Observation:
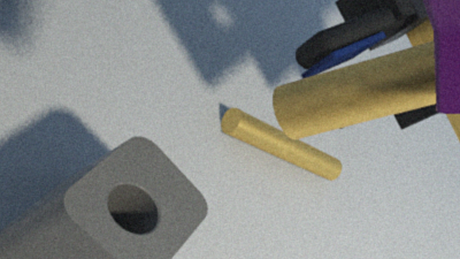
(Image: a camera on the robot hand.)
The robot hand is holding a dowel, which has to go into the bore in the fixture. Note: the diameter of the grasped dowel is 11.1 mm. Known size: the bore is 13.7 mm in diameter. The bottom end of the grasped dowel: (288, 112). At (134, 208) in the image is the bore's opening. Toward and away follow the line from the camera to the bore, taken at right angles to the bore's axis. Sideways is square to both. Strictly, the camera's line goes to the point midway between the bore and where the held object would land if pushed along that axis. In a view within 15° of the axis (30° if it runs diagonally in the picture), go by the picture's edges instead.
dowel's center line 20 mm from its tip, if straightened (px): (365, 69)
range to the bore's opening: 17.0 cm
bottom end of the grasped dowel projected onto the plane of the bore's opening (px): (115, 210)
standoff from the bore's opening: 58 mm

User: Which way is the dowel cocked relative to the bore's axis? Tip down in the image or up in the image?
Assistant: up

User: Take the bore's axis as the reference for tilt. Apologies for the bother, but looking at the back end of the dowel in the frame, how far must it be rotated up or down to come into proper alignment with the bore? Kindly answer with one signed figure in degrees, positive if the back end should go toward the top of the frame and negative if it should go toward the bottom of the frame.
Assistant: +12°
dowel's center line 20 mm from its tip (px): (376, 88)

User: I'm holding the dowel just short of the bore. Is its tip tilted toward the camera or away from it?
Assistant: Toward the camera.

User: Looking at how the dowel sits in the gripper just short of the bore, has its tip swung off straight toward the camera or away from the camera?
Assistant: Its tip has swung 4° toward the camera.

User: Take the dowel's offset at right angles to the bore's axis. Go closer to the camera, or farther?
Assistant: Farther.

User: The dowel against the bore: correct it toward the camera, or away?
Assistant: away
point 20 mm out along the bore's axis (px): (186, 179)
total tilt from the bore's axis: 13°
